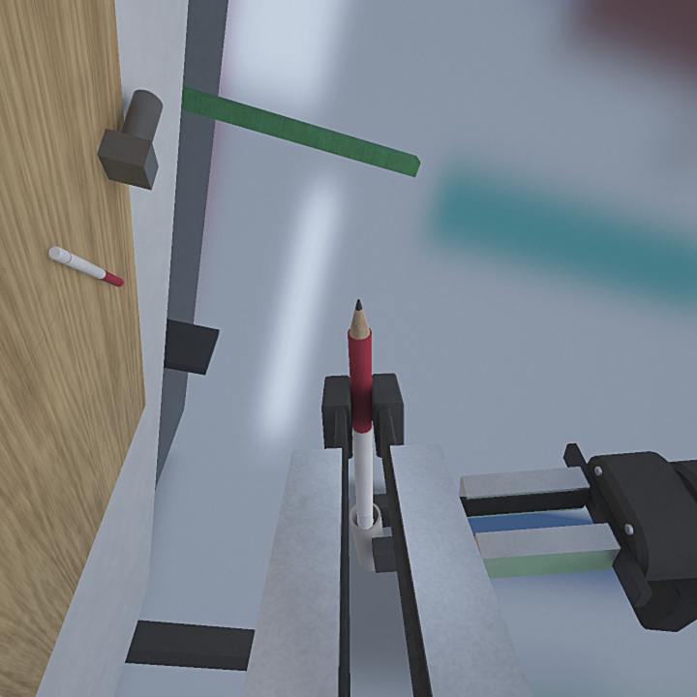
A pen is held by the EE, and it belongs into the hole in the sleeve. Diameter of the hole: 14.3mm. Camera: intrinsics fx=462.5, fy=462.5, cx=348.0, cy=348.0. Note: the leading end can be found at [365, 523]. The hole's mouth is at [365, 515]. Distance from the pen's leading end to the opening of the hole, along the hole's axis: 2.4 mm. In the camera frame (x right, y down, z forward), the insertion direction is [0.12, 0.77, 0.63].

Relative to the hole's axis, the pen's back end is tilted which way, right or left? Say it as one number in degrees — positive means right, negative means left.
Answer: 4
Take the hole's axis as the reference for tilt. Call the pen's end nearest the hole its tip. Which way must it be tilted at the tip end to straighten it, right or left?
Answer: right
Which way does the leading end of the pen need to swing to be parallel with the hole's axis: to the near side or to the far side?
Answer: near side
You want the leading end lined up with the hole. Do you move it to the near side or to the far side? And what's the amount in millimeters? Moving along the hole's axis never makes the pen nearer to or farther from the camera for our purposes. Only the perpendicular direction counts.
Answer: 5.8 mm to the far side
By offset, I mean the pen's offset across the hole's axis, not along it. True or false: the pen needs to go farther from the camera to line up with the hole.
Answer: True
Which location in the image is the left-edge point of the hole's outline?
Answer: [351, 517]
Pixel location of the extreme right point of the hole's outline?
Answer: [378, 512]
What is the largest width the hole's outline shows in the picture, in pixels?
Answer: 27
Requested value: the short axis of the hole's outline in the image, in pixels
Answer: 24
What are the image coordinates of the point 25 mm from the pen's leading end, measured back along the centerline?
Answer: [364, 497]
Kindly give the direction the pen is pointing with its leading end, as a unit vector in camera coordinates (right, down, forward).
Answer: [0.04, 0.74, 0.67]
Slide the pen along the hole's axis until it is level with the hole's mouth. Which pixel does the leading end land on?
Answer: [365, 525]
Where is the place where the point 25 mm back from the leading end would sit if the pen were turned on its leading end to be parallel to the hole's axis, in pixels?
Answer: [360, 495]
